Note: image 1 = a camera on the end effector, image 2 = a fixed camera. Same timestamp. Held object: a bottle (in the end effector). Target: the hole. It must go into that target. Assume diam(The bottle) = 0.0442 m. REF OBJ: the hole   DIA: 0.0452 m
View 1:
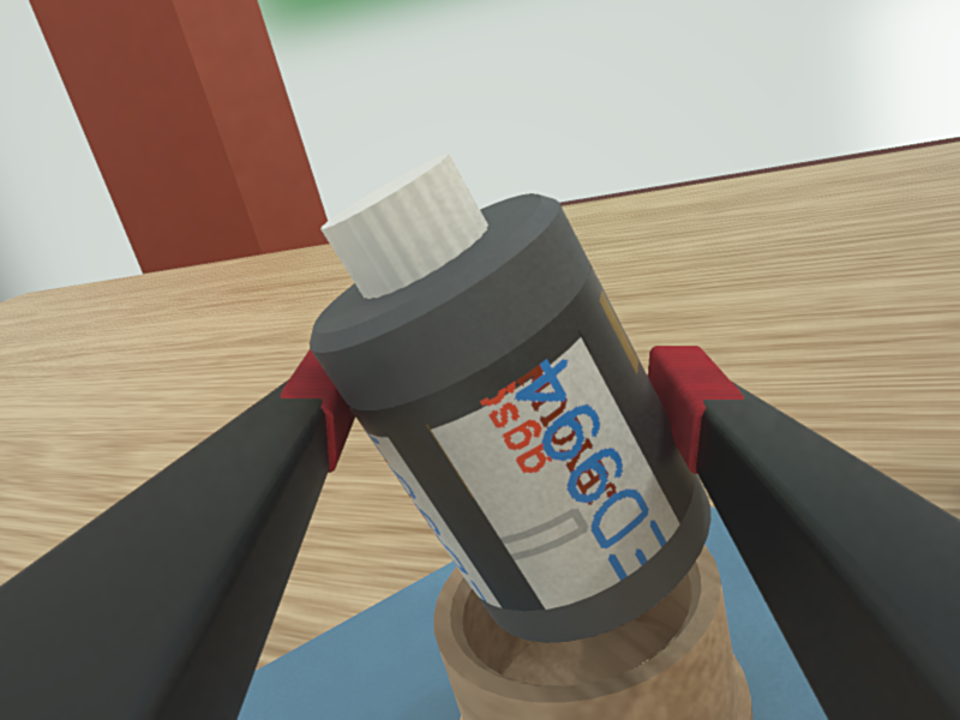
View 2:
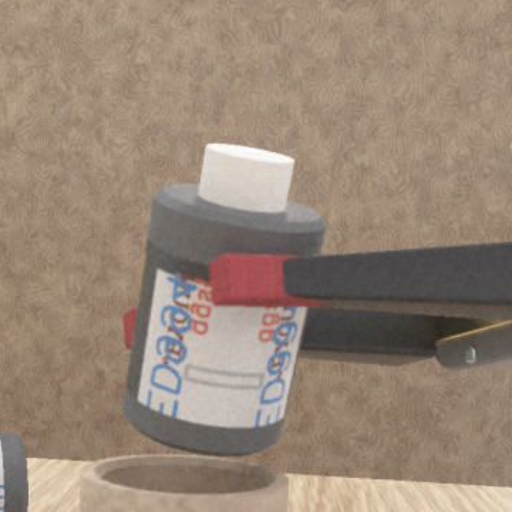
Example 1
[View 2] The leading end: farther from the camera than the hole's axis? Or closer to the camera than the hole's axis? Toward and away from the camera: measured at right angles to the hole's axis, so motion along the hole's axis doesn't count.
farther

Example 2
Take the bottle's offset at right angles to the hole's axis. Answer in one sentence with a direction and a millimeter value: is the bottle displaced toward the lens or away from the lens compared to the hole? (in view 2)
It is displaced 8.4 mm away from the lens.

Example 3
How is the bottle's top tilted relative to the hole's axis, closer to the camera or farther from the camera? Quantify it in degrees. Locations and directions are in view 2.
closer, 13 deg

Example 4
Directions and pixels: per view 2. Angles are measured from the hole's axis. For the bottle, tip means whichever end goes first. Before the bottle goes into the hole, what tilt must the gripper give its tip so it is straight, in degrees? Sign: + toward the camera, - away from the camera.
+13°

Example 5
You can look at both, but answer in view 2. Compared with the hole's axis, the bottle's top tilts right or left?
right
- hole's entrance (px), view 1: (571, 588)
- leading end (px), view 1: (596, 551)
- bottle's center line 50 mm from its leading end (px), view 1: (461, 321)
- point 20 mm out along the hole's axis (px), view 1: (550, 501)
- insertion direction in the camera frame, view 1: [0.24, 0.91, 0.34]
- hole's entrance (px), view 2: (184, 473)
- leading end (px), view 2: (201, 425)
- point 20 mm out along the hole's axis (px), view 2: (188, 400)
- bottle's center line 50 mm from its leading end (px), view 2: (233, 246)
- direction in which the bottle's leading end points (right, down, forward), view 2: [-0.16, 0.90, 0.40]
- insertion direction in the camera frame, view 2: [-0.05, 0.98, 0.18]
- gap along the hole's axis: 12.1 mm
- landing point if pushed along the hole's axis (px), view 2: (198, 468)
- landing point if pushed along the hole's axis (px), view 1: (608, 604)

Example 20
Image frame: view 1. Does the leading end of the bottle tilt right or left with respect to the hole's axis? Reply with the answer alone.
right
